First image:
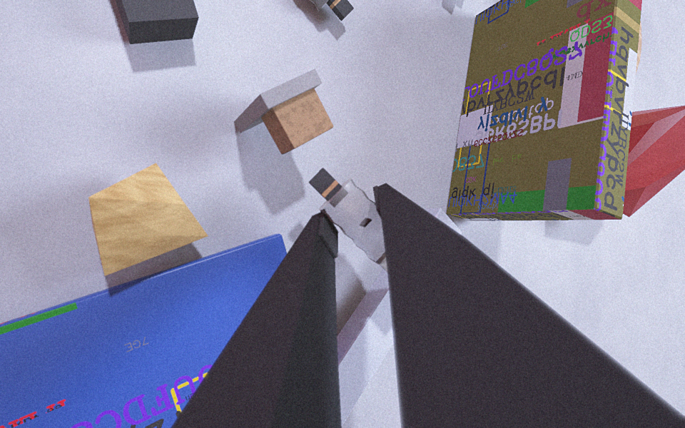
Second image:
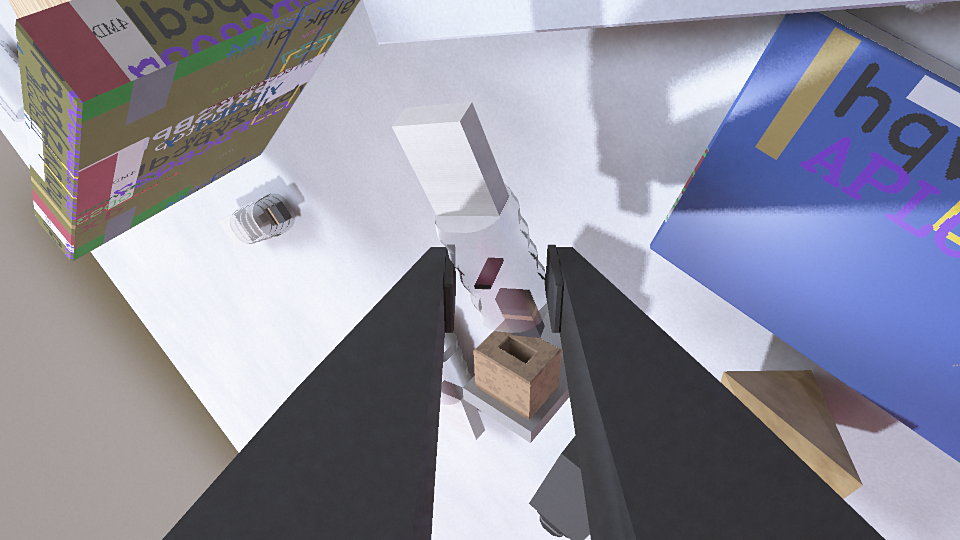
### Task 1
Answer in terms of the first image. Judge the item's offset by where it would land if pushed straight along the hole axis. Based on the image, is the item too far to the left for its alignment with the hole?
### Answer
Yes

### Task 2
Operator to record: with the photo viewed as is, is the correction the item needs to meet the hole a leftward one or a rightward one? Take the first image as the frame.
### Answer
Rightward

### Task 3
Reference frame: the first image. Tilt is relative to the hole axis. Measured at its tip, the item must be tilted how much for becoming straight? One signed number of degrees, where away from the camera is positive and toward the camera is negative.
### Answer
-4°

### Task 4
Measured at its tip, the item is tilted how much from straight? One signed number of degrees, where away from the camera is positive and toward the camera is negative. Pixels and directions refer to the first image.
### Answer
+4°

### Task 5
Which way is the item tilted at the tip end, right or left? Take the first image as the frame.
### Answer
Left

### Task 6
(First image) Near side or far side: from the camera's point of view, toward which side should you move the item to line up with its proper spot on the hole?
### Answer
Far side

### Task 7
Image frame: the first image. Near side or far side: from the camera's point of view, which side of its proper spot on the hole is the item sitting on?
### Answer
Near side

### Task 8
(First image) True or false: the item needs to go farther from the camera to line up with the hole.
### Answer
True
